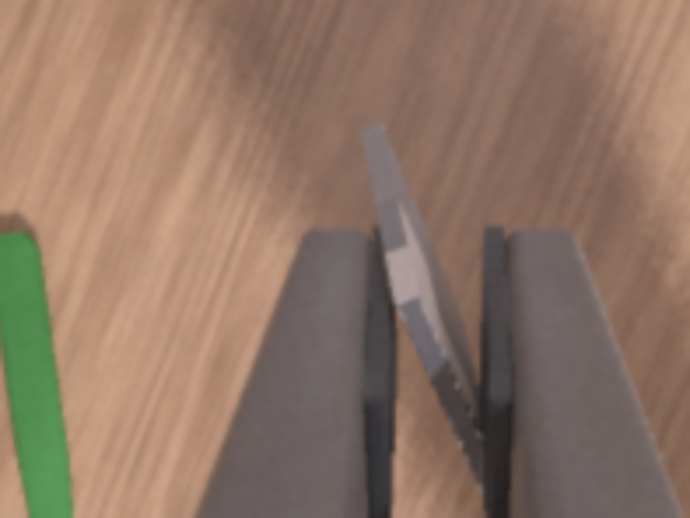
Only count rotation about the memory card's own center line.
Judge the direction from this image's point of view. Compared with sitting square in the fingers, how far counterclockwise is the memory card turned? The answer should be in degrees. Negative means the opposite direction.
+19.5
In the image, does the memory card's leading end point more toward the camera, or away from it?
away
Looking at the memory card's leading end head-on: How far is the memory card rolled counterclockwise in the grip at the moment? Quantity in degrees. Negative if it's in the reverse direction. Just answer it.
-19.5
